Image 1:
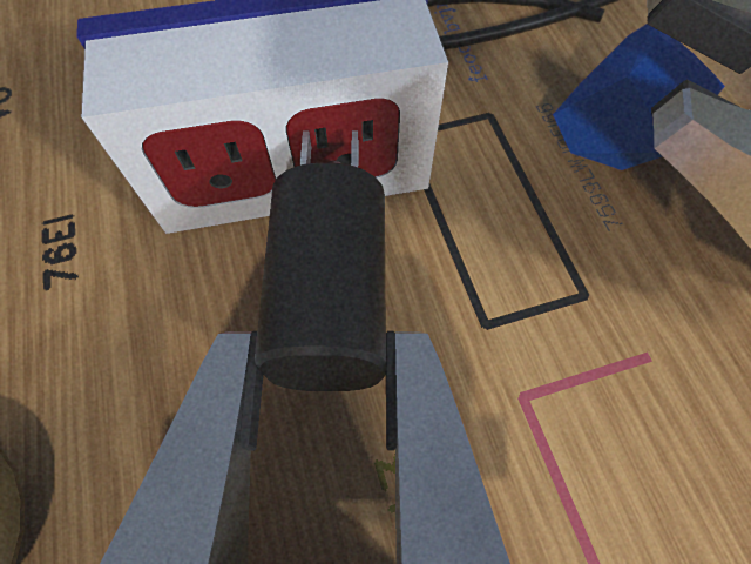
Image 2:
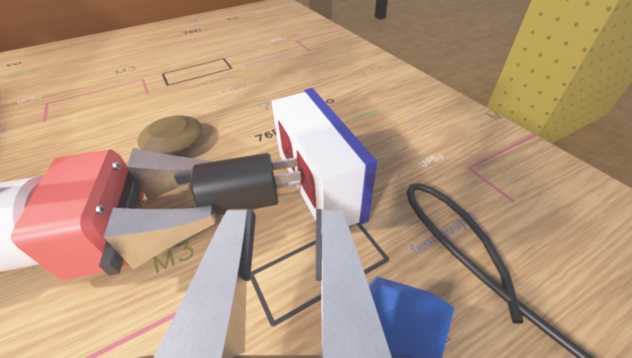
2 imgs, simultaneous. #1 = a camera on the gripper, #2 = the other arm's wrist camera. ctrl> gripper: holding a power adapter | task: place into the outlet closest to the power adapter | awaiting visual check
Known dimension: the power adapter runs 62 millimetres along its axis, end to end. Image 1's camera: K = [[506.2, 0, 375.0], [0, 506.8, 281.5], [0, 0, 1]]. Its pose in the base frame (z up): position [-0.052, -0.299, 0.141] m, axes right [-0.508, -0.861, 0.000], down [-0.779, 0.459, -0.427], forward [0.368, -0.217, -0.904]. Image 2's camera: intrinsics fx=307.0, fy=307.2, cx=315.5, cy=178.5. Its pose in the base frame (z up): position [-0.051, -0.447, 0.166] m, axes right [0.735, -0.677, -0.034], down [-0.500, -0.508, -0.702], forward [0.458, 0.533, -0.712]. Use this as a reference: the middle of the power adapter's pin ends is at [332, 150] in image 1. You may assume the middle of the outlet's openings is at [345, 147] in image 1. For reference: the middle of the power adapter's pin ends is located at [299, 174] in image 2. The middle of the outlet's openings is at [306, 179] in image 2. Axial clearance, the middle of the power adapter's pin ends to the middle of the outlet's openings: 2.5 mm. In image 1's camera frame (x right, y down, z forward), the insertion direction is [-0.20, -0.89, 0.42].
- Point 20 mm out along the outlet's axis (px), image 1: [359, 206]
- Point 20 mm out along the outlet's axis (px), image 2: [276, 189]
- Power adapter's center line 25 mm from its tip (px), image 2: [260, 181]
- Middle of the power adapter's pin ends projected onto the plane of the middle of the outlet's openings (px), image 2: [303, 173]
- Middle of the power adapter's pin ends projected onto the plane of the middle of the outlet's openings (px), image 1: [331, 144]
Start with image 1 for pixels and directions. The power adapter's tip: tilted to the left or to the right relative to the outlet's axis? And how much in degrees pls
12 degrees right
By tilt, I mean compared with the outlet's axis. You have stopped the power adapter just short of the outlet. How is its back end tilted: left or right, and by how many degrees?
Left, 12°
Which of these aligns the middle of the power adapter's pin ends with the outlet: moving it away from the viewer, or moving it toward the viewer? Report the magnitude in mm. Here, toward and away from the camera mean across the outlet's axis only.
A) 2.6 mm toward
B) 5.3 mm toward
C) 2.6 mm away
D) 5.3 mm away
C
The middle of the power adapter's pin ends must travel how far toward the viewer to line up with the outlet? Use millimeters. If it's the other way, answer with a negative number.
-2.6
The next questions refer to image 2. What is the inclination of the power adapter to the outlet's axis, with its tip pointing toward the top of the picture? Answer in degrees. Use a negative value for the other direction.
-8
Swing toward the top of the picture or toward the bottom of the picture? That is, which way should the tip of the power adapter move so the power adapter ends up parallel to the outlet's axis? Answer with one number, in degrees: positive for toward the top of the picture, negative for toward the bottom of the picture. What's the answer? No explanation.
8
